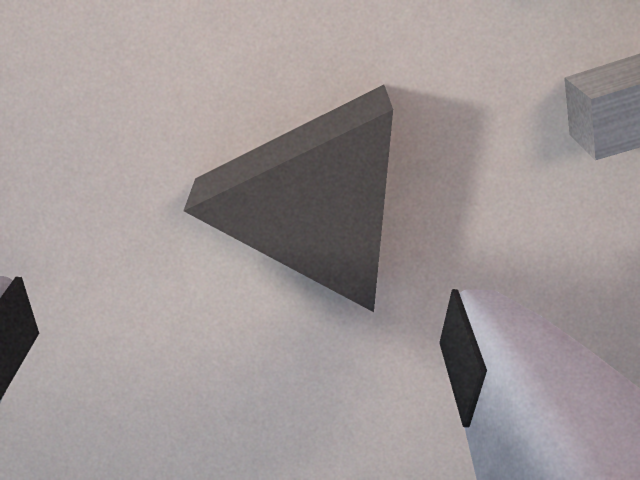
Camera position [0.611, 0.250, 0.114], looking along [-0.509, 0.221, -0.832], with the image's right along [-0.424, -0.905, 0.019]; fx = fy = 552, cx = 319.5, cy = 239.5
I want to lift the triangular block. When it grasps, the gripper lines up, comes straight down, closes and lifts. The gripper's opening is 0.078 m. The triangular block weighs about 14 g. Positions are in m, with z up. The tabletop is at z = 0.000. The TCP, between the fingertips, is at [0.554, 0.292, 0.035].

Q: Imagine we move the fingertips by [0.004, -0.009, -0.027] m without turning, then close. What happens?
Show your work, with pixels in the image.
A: Open fingertips: [103, 197] and [452, 209]
Their height above the table: 0.007 m
Way in: clear.
The fingers overlap it by 0.008 m from their tips.
Width at the pads: 0.041 m
Once gripped, the pads press on it head-on.
Weight: about 14 g
Center of mass: [316, 201], 0.006 m horizontally from the middle of where it's gripped
The pads can hold that.
Answer: It's held firmly, and lifts cleanly.

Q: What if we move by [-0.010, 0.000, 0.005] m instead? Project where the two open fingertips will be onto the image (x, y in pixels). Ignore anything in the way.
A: [58, 358] and [465, 367]
